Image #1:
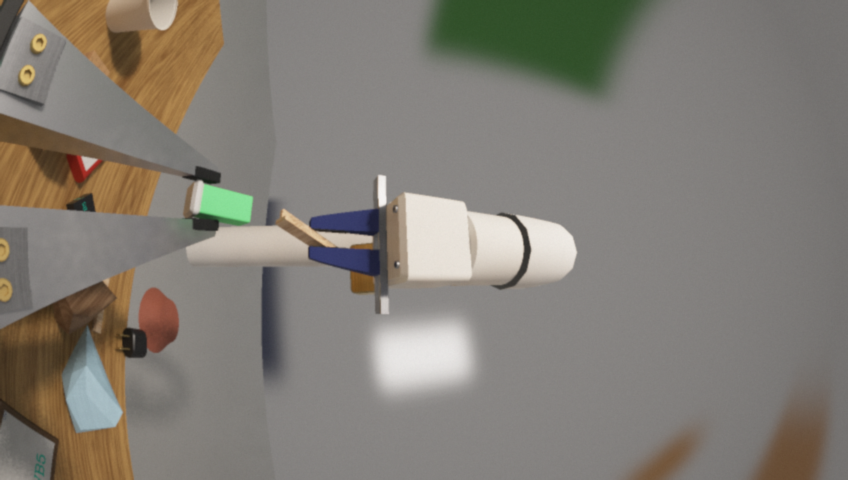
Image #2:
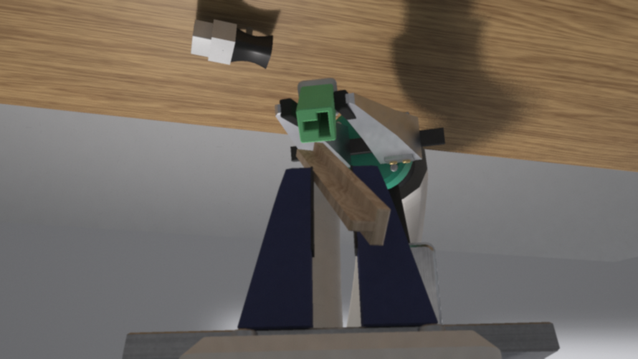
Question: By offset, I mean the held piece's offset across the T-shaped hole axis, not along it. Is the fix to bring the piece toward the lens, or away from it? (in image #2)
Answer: Toward the lens, 1.6 mm.

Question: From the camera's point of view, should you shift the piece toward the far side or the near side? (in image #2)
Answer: The near side

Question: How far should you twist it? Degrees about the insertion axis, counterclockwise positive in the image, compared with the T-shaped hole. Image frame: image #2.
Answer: +17

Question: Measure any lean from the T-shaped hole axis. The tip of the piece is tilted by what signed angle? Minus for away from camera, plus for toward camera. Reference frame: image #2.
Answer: -12°

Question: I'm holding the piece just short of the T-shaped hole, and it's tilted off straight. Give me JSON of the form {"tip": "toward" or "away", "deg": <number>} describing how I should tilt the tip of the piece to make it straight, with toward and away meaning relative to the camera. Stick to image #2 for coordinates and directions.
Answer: {"tip": "toward", "deg": 12}

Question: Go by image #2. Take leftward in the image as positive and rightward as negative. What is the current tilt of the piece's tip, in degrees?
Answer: 14°

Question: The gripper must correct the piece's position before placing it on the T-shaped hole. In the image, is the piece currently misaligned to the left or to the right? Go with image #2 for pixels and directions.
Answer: To the left

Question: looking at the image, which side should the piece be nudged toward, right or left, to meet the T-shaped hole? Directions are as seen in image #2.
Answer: right
